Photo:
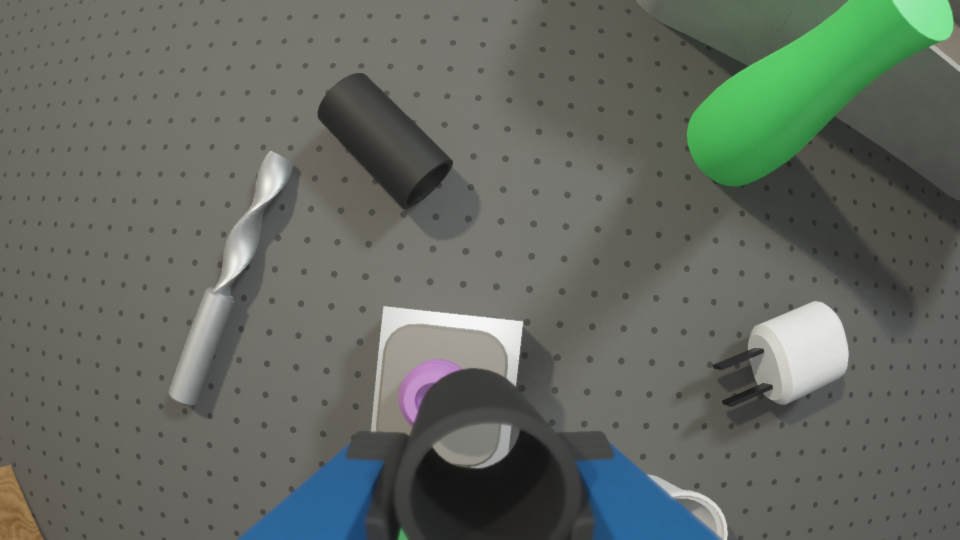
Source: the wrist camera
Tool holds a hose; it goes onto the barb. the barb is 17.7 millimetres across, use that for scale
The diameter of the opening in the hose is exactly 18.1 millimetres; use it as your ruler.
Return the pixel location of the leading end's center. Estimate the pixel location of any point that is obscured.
(473, 423)
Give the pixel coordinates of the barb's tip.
(433, 401)
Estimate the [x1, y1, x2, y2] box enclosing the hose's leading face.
[416, 368, 529, 477]
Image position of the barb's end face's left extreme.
(404, 400)
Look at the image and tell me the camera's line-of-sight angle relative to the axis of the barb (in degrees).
10
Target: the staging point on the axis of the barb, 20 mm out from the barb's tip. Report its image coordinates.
(424, 415)
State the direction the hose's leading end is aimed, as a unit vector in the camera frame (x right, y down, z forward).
[-0.05, 0.07, 1.00]
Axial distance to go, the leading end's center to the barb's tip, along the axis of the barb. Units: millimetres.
Hard to tell when looking along the axis: about 16 to 30 mm. A look from the side would settle it.
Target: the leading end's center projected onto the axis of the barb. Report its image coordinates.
(423, 418)
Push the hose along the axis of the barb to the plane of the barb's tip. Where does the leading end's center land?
(474, 405)
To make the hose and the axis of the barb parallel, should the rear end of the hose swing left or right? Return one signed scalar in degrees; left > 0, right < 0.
3
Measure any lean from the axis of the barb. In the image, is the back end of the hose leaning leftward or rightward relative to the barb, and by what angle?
Rightward, 3°
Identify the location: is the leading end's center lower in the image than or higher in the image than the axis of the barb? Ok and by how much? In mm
1.0 mm lower
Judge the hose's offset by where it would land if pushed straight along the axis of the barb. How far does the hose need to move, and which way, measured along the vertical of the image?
1.0 mm toward the top
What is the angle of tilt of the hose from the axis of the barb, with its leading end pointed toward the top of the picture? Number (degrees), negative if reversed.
1
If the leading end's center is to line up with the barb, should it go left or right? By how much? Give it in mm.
9.6 mm left
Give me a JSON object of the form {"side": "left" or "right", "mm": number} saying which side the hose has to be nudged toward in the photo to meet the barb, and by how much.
{"side": "left", "mm": 9.6}
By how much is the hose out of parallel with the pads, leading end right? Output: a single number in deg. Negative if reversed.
-3
